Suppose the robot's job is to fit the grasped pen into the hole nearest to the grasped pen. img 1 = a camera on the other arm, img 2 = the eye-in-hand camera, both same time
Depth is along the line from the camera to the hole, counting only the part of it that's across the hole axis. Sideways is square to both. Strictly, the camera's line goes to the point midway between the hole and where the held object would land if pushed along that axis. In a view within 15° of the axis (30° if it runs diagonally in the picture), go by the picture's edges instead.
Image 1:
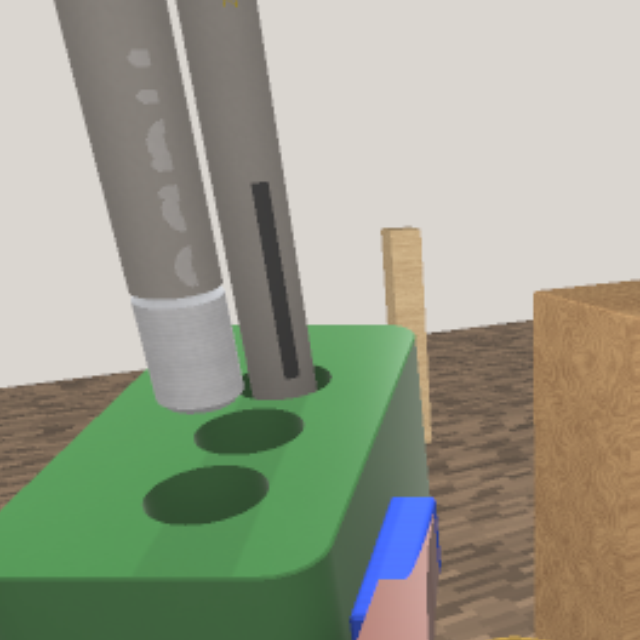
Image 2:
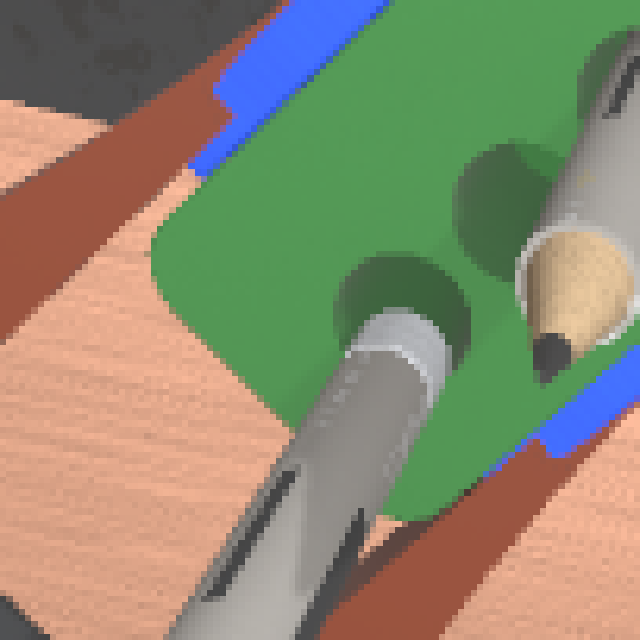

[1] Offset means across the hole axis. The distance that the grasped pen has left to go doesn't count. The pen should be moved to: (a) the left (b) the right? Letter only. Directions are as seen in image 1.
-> a

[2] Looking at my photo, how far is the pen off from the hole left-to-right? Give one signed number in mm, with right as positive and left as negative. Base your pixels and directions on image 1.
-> +1.8 mm

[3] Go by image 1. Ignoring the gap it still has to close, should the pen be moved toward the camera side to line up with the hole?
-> Yes

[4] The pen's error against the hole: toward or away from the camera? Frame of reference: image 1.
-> Away

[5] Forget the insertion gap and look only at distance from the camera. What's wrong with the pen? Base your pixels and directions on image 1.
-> Too far from the camera.
